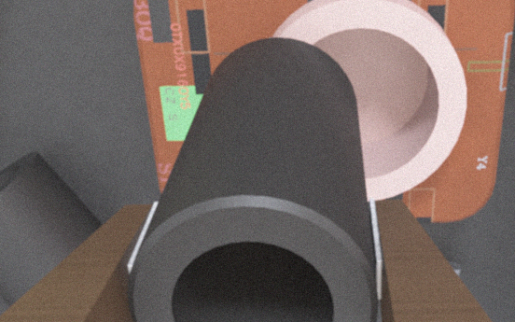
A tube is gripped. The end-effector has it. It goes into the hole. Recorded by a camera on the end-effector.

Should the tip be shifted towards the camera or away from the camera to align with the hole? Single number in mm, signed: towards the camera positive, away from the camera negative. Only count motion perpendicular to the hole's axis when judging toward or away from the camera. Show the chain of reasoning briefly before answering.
Tip at (280, 114), hole at (359, 108)
Gap along the axis ≈ 1.6 mm
Pushed straight in, it lands at (280, 112)
Its miss has a component of 5.7 px away from the camera
Scale that way ≈ 3.88 px/mm
Offset = 5.7 / 3.88 = 1.5 mm
=> 1.5

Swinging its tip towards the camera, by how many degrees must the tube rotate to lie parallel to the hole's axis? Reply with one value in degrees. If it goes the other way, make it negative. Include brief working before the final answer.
If it were straight, the tube would be seen about 21° from end-on
It's seen about 21° from end-on
Its rear end leans 21 - 21 = 0°
=> 0
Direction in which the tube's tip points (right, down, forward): [0.00, -0.52, 0.85]
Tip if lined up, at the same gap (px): (360, 110)
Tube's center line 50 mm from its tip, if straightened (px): (266, 213)
